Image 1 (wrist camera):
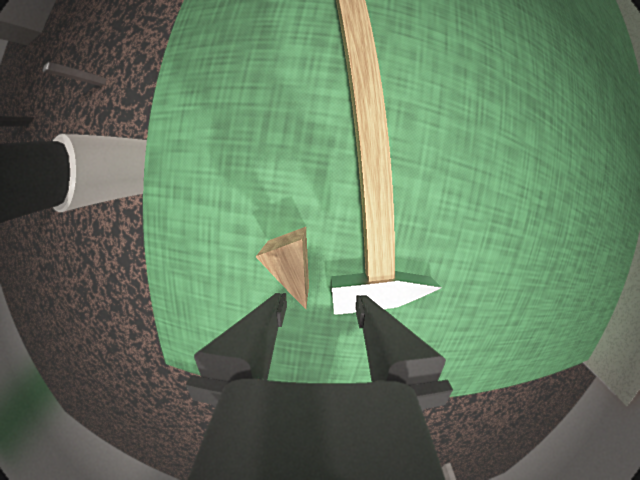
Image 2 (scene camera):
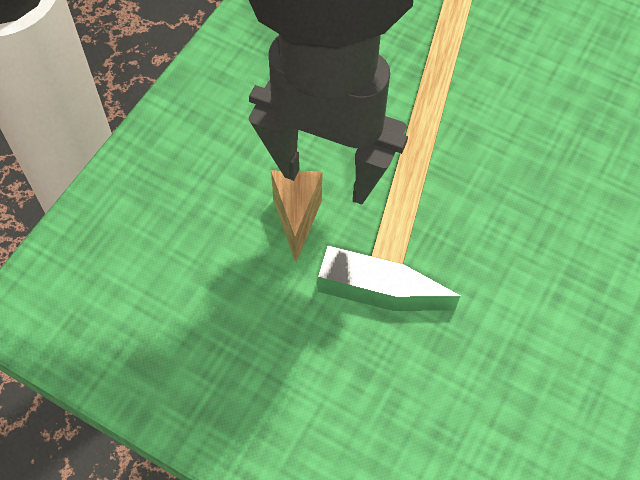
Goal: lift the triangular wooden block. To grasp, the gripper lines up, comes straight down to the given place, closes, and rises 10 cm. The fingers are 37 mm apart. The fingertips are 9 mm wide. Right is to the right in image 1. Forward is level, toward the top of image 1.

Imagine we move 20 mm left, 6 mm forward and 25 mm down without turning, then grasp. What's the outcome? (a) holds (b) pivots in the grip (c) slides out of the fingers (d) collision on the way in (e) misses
e

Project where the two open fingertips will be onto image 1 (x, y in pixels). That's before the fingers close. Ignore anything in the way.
[261, 271] and [319, 273]

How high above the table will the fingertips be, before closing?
41 mm

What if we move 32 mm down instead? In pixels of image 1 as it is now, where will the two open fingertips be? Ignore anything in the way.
[293, 275] and [349, 276]

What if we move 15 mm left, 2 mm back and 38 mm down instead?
[272, 274] and [326, 275]
